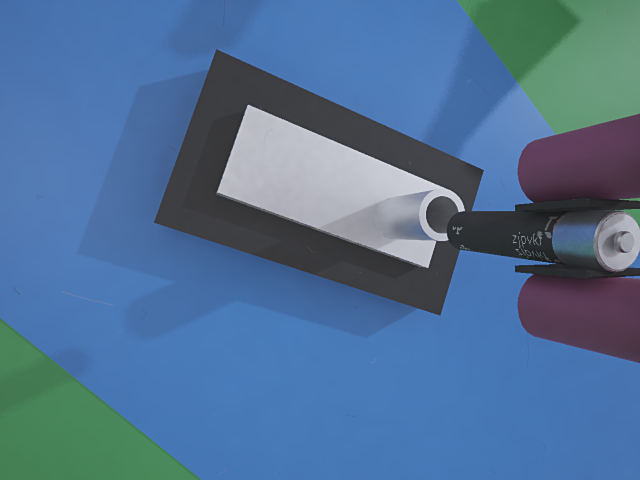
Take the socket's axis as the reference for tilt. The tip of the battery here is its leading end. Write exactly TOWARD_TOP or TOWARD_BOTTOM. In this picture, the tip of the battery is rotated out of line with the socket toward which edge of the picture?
TOWARD_TOP
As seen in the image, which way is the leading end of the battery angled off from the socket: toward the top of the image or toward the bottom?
top
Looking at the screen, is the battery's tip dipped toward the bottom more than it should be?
No
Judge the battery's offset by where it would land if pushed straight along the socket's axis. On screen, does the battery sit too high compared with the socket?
No
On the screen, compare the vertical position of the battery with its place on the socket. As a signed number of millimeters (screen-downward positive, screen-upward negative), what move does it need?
-5 mm
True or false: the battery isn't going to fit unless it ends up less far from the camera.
False
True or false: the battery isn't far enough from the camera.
True
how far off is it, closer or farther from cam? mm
closer, 2 mm
